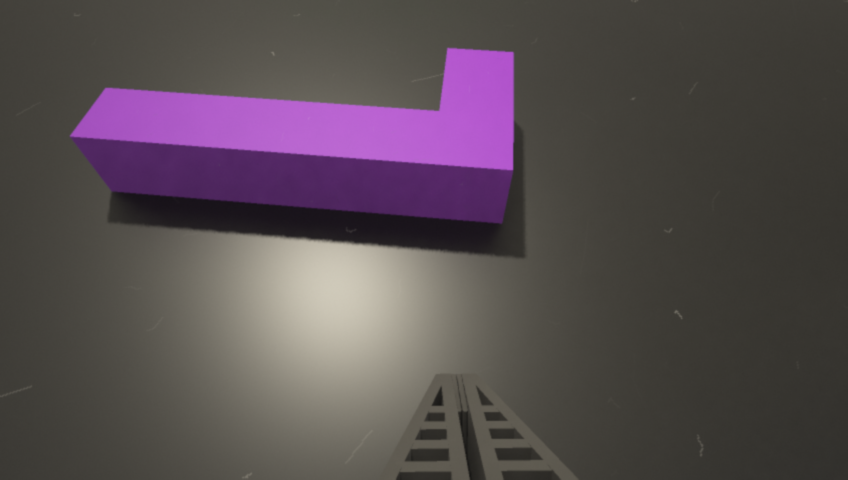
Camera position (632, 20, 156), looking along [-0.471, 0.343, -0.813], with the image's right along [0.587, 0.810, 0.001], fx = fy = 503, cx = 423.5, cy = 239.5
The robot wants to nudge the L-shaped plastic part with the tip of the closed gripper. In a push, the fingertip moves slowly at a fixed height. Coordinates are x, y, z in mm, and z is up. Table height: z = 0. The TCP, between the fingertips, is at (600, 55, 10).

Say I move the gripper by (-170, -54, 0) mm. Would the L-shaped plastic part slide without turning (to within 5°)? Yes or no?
No

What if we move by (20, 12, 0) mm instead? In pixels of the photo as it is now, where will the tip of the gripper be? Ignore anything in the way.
(533, 437)
